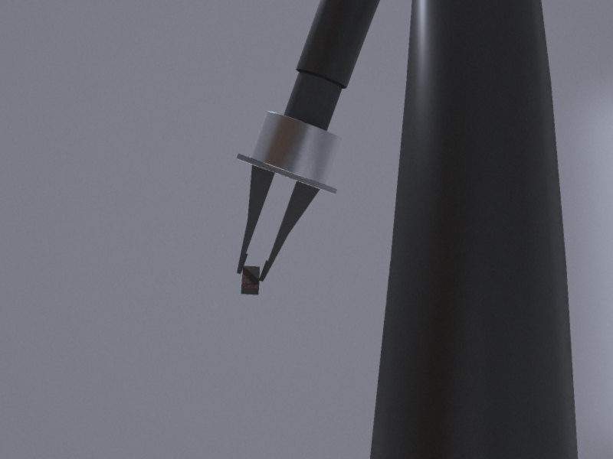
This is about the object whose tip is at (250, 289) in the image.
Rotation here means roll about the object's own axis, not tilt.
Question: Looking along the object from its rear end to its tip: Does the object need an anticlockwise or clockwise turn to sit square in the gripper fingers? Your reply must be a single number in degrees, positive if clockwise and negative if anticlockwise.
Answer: -14
